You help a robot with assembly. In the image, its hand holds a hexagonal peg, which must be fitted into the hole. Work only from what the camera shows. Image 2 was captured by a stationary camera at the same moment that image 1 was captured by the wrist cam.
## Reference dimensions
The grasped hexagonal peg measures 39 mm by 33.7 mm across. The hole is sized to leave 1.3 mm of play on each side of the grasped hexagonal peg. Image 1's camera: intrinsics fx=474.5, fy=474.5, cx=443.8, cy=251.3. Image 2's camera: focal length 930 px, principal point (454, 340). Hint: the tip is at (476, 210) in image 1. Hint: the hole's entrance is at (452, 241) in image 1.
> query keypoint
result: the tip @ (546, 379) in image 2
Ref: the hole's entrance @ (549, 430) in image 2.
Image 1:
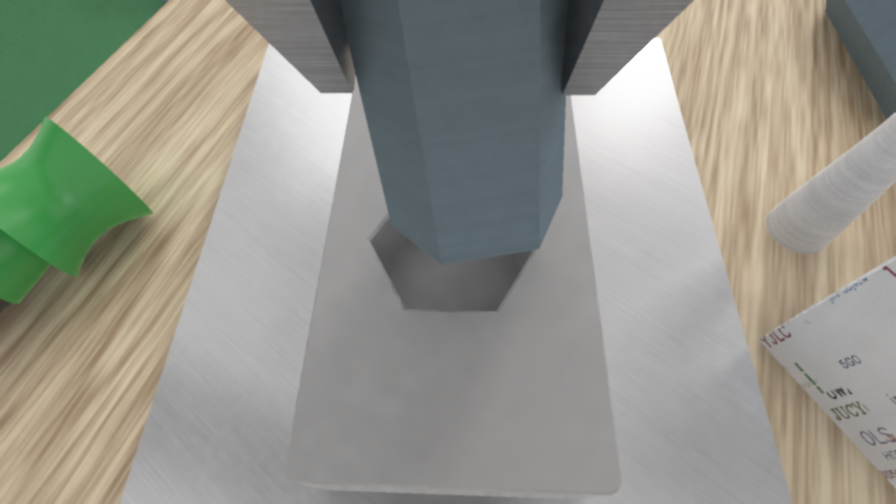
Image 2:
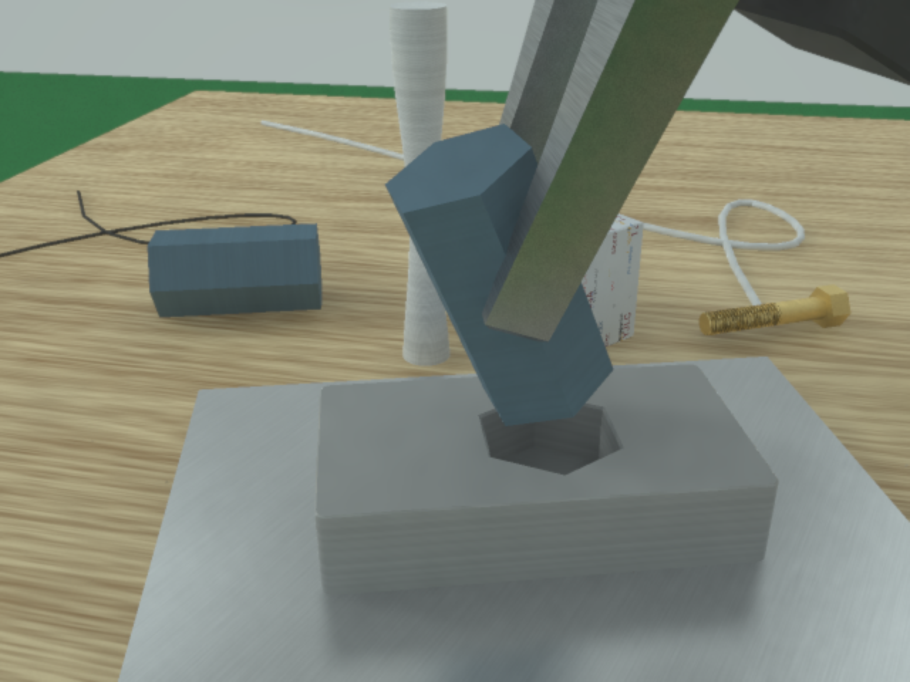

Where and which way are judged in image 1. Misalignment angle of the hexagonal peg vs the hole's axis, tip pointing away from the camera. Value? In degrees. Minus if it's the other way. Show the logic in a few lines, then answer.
If it were straight, the hexagonal peg would be seen about 34° from end-on
It's seen about 56° from end-on
Its top leans 56 - 34 = 22° farther from the camera, so its tip points closer to the camera
So: -22
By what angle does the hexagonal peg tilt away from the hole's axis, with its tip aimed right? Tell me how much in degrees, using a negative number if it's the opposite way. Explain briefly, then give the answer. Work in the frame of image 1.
Tip at (476, 210)
30 mm back along its center line: (463, 76)
If it were straight, that would be at (483, 110)
The difference has a component of 20.1 px left
At about 5.66 px/mm, that's 20.1 / 5.66 = 3.6 mm
Its top leans asin(3.6 / 30) = 7° that way, so its tip points right
So: 7
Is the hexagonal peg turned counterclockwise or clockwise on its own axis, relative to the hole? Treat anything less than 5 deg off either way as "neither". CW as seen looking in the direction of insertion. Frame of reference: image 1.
Counterclockwise
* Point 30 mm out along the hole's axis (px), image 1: (452, 163)
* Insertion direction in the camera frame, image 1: [0.02, 0.49, 0.87]
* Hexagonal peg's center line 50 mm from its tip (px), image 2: (485, 237)
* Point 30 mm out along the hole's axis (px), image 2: (553, 337)
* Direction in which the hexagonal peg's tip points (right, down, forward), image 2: [0.36, 0.75, 0.56]
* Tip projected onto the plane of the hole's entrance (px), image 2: (545, 420)
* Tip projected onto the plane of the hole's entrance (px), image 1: (474, 241)
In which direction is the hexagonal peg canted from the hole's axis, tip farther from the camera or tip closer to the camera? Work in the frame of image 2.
Farther
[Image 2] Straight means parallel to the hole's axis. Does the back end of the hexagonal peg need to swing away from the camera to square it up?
Yes
